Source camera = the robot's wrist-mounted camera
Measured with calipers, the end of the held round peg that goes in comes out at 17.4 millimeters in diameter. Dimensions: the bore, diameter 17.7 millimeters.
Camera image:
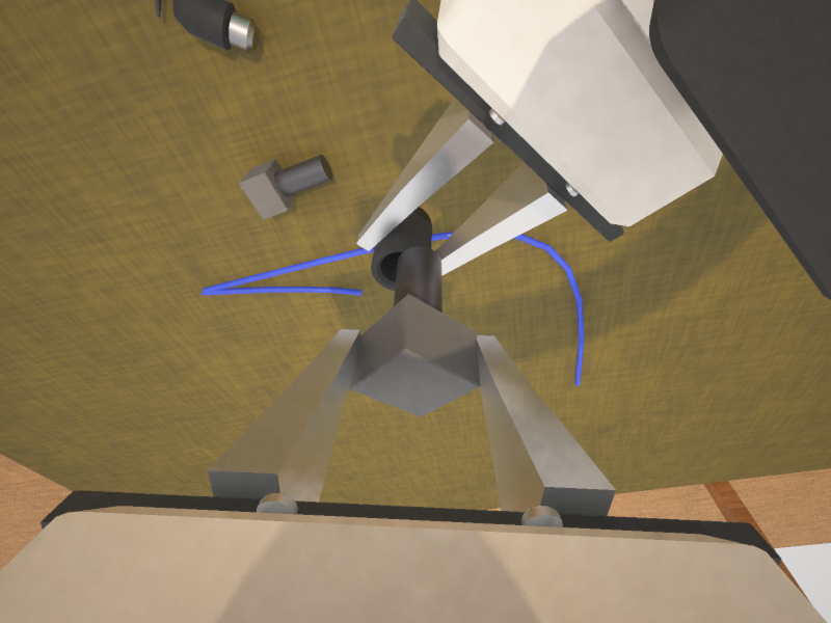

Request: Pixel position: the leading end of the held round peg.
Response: (419, 263)
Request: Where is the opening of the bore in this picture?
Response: (401, 270)
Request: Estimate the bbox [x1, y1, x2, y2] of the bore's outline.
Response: [379, 254, 422, 286]
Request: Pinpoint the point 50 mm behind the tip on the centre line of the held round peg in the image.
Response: (414, 372)
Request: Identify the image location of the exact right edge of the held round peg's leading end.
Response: (441, 265)
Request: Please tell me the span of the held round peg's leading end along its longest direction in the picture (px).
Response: 44 px
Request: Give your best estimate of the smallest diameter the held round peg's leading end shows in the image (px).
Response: 33 px
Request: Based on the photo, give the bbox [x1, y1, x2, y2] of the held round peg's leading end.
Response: [397, 246, 441, 279]
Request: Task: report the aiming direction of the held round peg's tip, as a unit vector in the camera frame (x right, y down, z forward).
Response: [0.04, -0.75, 0.66]
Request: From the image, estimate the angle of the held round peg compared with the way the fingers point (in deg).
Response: 26 deg
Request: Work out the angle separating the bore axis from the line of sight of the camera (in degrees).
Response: 43 deg
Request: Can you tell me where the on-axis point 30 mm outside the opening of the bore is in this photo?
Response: (395, 327)
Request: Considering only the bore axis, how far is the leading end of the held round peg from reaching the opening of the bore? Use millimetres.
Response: 3 mm
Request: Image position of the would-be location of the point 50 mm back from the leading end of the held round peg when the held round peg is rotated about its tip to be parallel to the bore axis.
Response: (414, 372)
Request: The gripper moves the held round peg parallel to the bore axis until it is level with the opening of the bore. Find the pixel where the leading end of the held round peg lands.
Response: (419, 259)
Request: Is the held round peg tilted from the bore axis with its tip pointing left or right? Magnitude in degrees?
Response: 0 deg
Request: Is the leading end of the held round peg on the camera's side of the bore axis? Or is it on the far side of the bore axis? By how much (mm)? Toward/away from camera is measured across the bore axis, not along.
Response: Camera's side, 7 mm
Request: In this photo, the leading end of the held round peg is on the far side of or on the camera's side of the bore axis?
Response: Camera's side
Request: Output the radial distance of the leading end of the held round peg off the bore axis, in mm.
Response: 10 mm
